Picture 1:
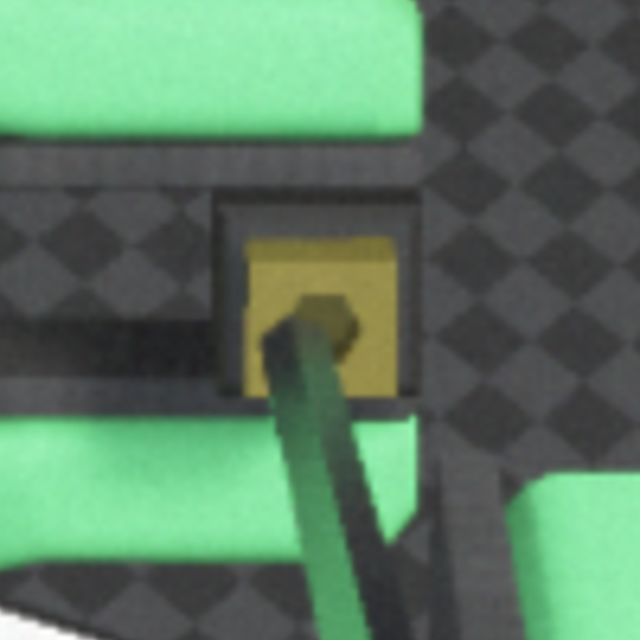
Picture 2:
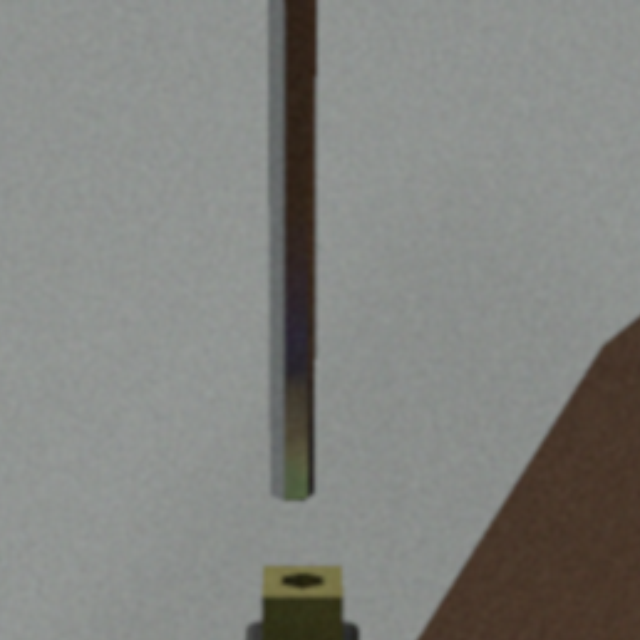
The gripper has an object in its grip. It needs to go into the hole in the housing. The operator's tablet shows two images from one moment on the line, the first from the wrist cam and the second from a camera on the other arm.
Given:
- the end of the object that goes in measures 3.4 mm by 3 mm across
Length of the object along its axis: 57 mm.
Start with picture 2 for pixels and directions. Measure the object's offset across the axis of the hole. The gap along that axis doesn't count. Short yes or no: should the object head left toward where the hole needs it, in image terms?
No
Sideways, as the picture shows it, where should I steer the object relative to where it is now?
Further right
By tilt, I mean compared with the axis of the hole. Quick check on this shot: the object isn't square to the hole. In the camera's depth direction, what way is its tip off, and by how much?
Toward the camera, 2°
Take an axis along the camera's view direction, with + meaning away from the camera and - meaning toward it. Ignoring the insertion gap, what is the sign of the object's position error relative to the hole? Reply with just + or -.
-
